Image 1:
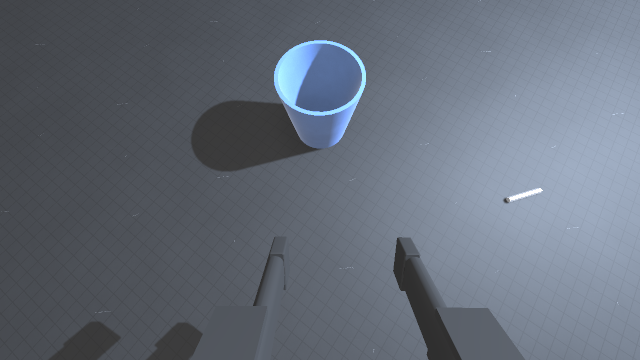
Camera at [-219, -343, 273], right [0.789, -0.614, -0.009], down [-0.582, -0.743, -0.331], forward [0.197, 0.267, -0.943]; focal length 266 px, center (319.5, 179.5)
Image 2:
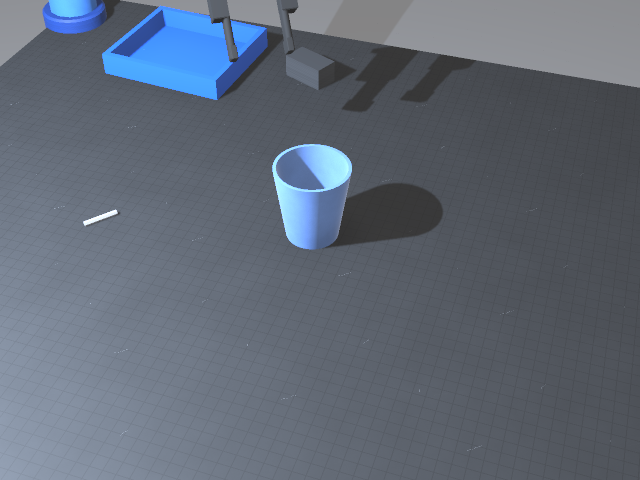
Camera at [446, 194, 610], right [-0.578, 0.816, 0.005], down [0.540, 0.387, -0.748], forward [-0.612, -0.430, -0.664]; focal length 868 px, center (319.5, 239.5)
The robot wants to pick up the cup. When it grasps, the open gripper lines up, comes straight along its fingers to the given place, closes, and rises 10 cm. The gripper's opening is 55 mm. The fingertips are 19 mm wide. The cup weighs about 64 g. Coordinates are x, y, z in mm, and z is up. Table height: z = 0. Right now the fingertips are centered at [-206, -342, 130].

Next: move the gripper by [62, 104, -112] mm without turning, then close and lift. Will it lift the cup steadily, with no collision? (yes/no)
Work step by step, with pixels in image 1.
Open fingertips: [292, 145] and [343, 145]
Their height above the table: 17 mm
Way in: clear.
The fingers overlap it by 10 mm from their tips.
They only catch its edge, so the first finger pushes it aside.
Answer: no

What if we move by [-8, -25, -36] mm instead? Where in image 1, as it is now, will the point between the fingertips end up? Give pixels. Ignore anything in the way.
[353, 299]

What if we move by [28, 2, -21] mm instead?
[373, 225]

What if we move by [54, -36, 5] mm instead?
[469, 243]

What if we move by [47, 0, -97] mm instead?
[374, 228]
